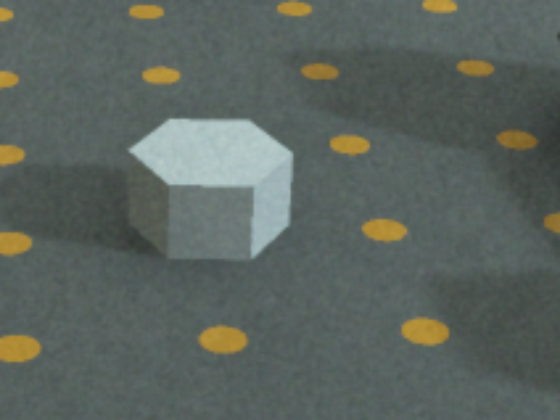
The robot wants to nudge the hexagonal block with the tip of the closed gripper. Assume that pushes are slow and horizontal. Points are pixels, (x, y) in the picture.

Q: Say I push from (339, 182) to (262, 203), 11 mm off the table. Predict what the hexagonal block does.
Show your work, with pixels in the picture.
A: In the picture, it goes mostly left.
The center of mass is at (209, 188).
The push's line passes below the center of mass.
Pushing left, below the center of mass, turns it clockwise.
Answer: It slides, and turns clockwise by about 25° (seen from above).
